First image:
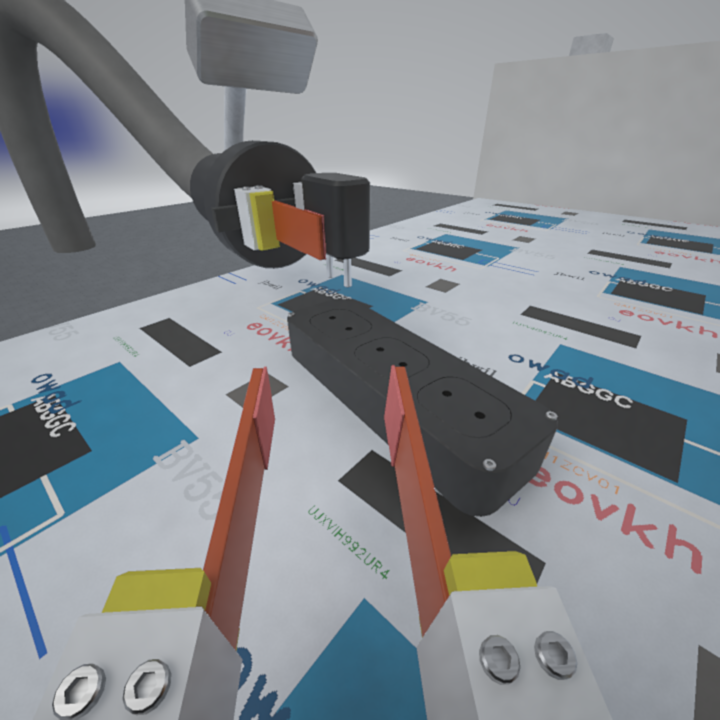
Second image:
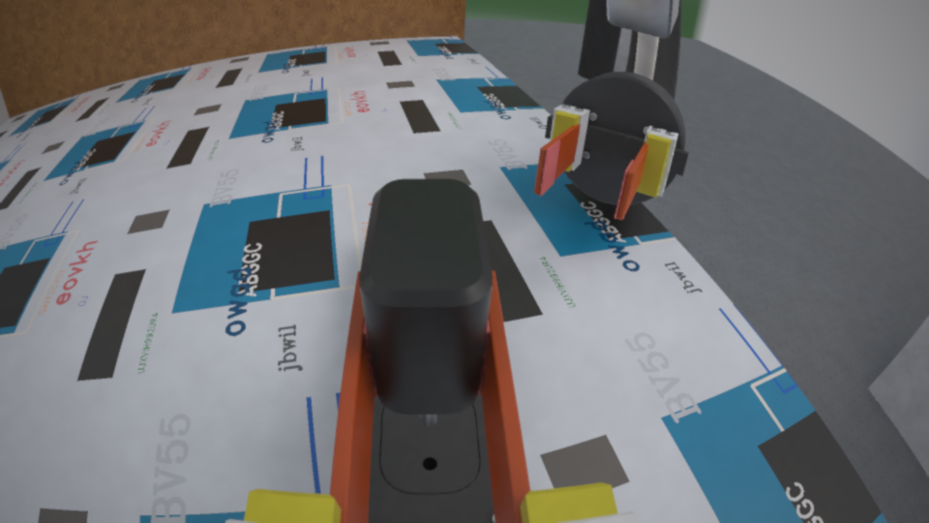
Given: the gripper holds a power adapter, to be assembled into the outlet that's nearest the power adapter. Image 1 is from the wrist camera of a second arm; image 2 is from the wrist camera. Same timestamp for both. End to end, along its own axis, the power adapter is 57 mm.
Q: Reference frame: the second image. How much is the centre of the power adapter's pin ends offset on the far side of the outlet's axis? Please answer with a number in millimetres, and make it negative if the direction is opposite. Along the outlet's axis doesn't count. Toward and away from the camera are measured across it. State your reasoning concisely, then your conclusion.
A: The second image: tip at [428, 391], outlet at [429, 437]
The first image: tip at [338, 281], outlet at [340, 323]
Let g be the gap along the axis, d the offset away from the second image's camera, and s the offset to the right in the second image
s ≈ 0.0 mm
In the second image it looks 13.0 mm out along the axis: 0.46 g + 0.89 d = 13.0
In the first image it looks 25.0 mm out along the axis: 0.88 g - 0.39 d - 0.26 s = 25.0
Solving: g = 28.4 mm, d = -0.1 mm
So: -0.1

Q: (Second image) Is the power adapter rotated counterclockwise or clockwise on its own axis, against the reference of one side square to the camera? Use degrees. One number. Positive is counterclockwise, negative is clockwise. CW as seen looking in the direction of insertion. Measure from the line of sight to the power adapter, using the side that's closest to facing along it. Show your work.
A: Across its tip, its midline runs from [420, 391] to [435, 391]
Square to the camera, that would run from [420, 391] to [435, 391]
So it's rolled about 0°
So: 0

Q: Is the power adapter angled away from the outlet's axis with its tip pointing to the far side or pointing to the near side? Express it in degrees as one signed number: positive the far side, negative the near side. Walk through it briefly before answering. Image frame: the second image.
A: If it were straight, the power adapter would be seen about 33° from end-on
It's seen about 33° from end-on
Its back end leans 33 - 33 = 0°
So: 0
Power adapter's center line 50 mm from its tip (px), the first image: [335, 190]
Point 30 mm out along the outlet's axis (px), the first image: [338, 278]
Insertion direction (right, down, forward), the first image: [0.00, 0.83, 0.56]
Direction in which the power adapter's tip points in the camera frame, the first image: [0.00, 0.83, 0.56]
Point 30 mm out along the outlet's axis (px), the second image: [427, 388]
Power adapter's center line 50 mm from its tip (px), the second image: [426, 252]
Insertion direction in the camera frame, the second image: [-0.05, 0.76, 0.65]
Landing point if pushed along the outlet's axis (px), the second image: [429, 437]
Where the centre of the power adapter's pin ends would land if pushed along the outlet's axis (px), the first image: [340, 323]
